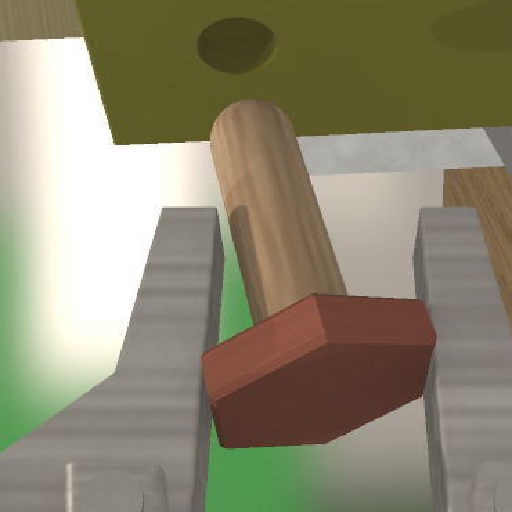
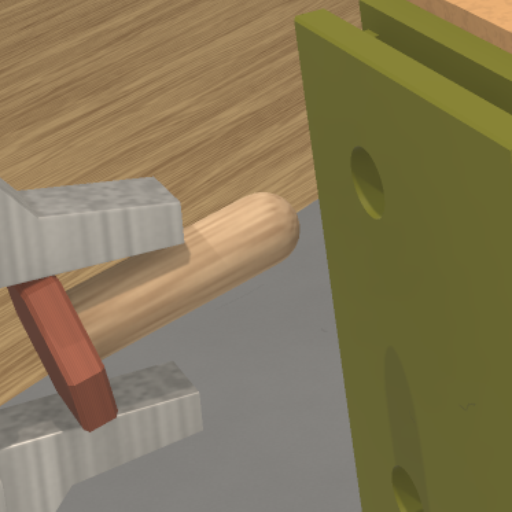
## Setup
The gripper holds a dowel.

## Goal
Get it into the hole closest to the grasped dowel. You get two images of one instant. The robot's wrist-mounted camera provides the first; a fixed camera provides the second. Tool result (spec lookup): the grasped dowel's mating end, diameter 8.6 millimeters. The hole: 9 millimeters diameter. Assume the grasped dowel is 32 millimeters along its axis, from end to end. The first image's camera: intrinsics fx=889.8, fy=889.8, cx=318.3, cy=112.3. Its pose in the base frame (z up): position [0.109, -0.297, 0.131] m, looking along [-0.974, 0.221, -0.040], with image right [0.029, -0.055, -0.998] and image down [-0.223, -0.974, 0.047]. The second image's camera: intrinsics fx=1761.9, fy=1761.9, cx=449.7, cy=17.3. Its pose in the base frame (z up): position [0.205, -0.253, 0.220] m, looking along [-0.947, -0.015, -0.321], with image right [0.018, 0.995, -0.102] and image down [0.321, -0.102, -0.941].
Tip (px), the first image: (244, 110)
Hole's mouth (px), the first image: (237, 46)
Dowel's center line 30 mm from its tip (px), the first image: (319, 376)
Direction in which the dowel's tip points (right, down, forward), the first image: [-0.26, -0.73, 0.63]
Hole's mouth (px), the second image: (367, 182)
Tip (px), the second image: (294, 212)
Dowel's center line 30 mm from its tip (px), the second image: (57, 339)
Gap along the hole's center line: 1.0 cm
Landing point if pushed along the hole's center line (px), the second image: (369, 189)
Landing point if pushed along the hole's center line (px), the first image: (243, 43)
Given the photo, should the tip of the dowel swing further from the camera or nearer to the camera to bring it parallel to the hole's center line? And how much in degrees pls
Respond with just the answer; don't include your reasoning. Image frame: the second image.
Further, 5°
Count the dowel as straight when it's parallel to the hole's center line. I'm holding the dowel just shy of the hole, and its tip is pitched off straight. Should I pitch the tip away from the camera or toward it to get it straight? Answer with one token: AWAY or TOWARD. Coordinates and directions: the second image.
AWAY
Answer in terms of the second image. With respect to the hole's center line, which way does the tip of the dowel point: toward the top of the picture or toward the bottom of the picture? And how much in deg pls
Up, 11°
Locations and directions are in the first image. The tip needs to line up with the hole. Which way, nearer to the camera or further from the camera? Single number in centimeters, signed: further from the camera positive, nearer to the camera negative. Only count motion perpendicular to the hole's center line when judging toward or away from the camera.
0.0
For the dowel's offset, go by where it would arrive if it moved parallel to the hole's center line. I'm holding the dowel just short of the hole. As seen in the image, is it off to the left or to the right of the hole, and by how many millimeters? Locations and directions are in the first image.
To the right, 1 mm
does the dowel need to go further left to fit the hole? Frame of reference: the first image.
yes
